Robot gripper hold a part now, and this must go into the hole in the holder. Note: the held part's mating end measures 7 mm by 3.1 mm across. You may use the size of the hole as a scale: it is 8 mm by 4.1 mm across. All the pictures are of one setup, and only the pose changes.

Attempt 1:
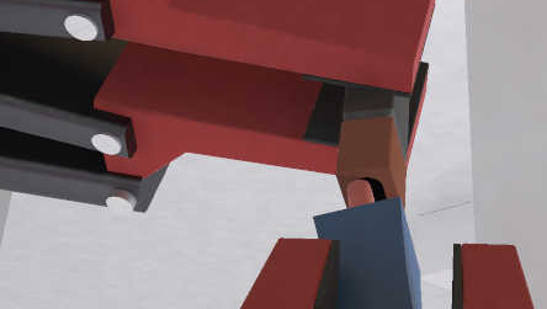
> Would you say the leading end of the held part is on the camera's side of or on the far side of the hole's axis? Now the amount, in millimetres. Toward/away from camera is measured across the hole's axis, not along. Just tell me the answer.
1 mm to the camera's side
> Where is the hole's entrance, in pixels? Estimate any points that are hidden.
(370, 197)
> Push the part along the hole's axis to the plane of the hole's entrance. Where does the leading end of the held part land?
(361, 194)

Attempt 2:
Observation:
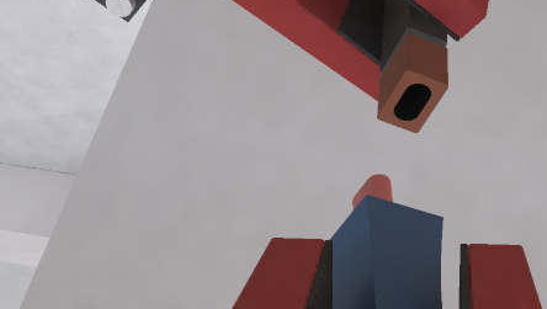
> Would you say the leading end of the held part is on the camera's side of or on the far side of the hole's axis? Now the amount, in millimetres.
6 mm to the camera's side
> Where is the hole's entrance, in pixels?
(412, 102)
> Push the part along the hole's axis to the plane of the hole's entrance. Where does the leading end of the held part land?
(379, 72)

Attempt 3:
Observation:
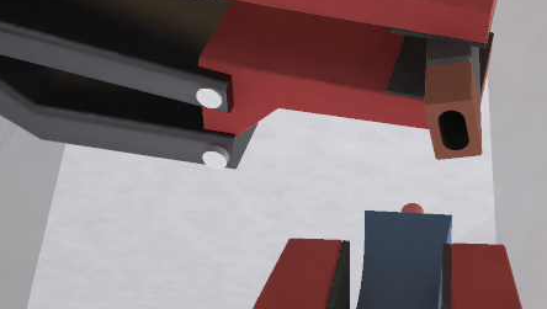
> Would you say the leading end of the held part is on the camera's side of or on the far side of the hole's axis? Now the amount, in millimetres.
0 mm
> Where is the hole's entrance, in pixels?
(453, 130)
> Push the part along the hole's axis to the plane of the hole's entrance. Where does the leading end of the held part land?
(417, 127)

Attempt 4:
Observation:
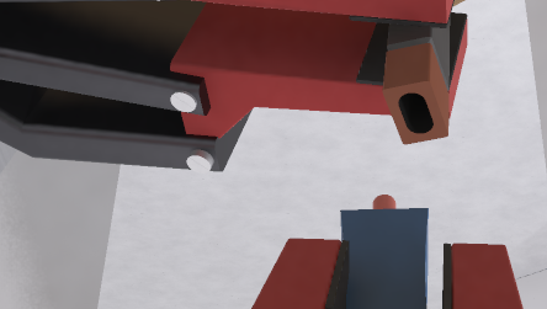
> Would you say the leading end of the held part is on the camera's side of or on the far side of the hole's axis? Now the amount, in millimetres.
2 mm to the far side
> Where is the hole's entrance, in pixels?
(416, 113)
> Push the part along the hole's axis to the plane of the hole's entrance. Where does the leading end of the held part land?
(392, 122)

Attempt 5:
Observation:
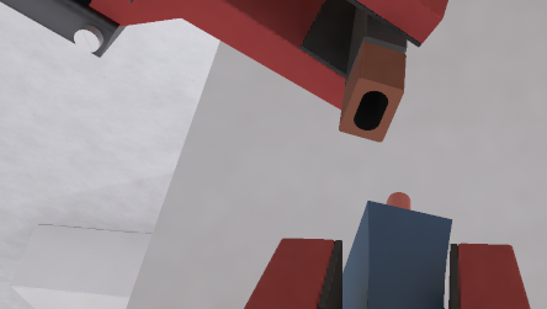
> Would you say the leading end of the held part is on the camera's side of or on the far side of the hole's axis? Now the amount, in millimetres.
1 mm to the camera's side
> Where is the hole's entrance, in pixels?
(370, 110)
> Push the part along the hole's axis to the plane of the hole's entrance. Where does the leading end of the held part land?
(401, 106)

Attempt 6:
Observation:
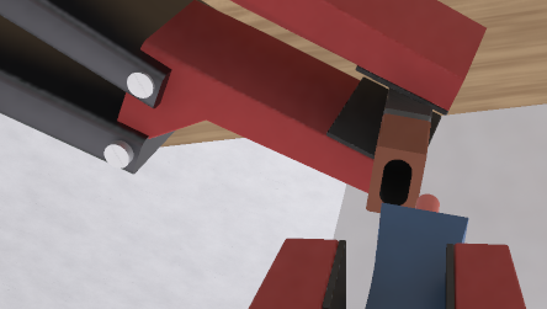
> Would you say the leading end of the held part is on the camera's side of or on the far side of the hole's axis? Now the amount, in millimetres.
2 mm to the camera's side
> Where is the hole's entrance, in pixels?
(395, 183)
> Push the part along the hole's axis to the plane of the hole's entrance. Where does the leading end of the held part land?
(430, 175)

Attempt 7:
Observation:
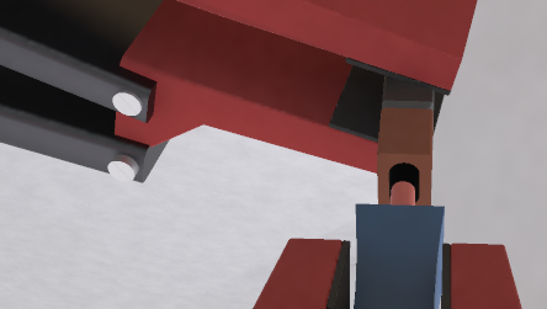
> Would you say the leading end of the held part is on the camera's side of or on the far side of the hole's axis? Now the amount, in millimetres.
0 mm
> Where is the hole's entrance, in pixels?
(404, 184)
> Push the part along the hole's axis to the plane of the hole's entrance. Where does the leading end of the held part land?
(404, 184)

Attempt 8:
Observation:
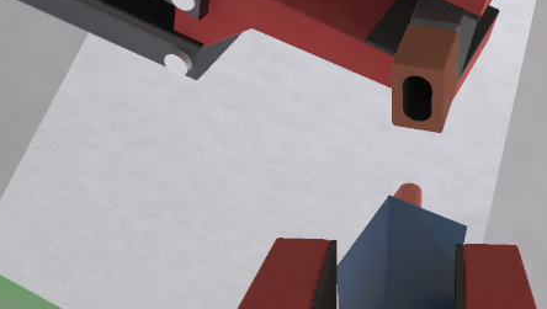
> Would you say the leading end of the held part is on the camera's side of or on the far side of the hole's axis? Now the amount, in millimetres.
8 mm to the far side
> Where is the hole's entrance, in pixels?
(417, 98)
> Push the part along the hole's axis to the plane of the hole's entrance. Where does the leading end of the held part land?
(422, 144)
